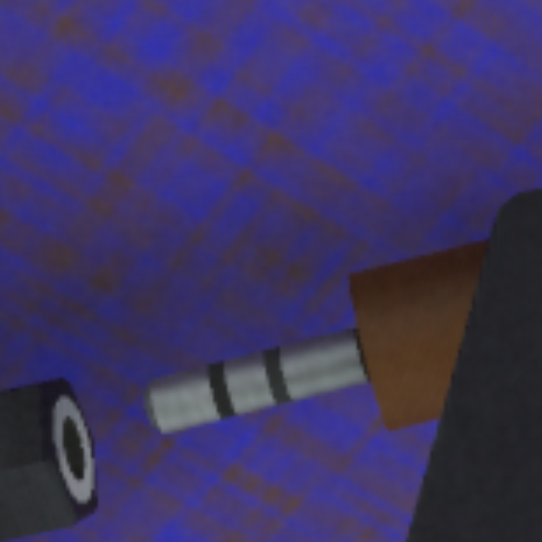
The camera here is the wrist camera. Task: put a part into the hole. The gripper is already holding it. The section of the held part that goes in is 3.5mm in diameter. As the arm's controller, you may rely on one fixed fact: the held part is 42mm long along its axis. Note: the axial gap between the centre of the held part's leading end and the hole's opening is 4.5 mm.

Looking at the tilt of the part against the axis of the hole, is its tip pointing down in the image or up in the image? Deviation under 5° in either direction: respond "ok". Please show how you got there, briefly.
Tip at [149, 408]
10 mm back along its center line: [306, 368]
If it were straight, that would be at [305, 374]
The difference has a component of 5.0 px up in the image
At about 16.2 px/mm, that's 5.0 / 16.2 = 0.3 mm
Its tail end leans asin(0.3 / 10) = 2° that way, so its tip points down in the image
Answer: ok
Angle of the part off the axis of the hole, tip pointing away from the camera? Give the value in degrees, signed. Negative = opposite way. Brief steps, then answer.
If it were straight, the part would be seen about 75° from end-on
It's seen about 80° from end-on
Its tail end leans 80 - 75 = 5° away from the camera, so its tip points toward the camera
Answer: -5
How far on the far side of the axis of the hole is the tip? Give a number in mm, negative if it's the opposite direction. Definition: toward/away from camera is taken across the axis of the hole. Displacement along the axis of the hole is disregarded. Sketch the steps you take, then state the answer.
Tip at [149, 408], hole at [73, 449]
Gap along the axis ≈ 4.5 mm
Pushed straight in, it lands at [80, 424]
Its miss has a component of 11.7 px away from the camera
Scale that way ≈ 4.91 px/mm
Offset = 11.7 / 4.91 = 2.4 mm
Answer: 2.4
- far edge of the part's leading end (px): [152, 408]
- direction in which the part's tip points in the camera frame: [-0.97, 0.25, -0.03]
